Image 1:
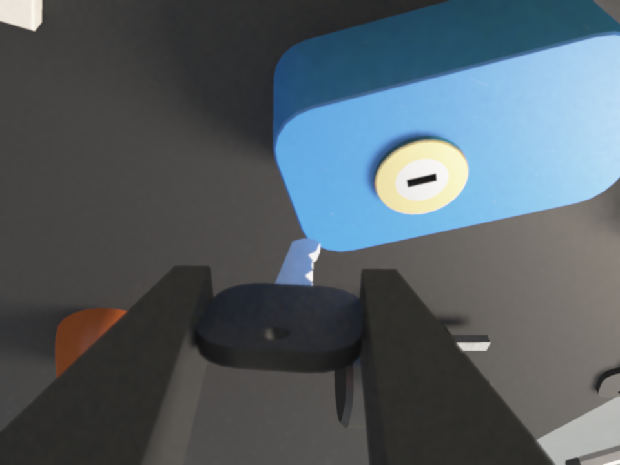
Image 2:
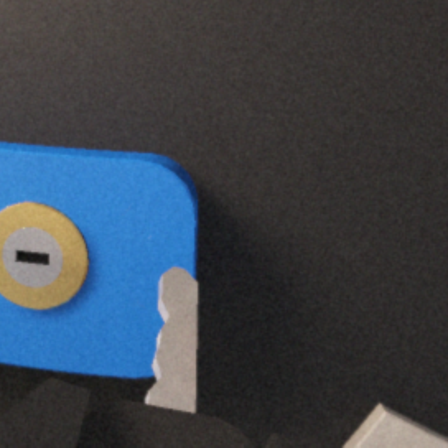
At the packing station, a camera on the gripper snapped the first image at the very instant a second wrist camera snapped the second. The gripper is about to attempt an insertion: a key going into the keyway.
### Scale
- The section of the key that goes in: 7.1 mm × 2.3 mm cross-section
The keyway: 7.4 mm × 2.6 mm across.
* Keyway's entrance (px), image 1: (421, 180)
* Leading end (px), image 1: (308, 243)
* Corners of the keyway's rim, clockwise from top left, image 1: (406, 179), (436, 172), (437, 180), (407, 187)
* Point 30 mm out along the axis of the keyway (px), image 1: (450, 270)
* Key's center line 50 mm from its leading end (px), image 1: (279, 335)
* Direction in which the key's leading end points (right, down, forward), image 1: [0.09, -0.26, 0.96]
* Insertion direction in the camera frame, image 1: [-0.04, -0.69, 0.72]
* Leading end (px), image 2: (177, 271)
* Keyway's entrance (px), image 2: (32, 257)
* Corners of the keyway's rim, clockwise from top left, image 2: (15, 249), (49, 253), (49, 265), (15, 261)
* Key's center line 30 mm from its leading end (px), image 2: (170, 401)
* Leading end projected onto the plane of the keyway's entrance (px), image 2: (179, 259)
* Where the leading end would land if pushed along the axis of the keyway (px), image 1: (306, 212)

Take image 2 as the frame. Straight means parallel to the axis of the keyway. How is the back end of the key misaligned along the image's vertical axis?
Tilted down

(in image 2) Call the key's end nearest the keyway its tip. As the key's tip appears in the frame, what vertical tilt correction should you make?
Tip tilted down

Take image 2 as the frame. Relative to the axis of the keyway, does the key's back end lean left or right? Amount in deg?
Left, 1 deg

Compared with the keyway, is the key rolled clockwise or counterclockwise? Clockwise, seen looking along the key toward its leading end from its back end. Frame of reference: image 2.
Clockwise

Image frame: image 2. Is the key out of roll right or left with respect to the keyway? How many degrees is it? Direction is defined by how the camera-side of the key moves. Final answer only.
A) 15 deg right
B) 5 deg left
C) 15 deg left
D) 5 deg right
A

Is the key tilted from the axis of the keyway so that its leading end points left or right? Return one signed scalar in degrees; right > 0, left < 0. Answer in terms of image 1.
1

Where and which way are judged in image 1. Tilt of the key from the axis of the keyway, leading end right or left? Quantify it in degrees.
Right, 1 deg
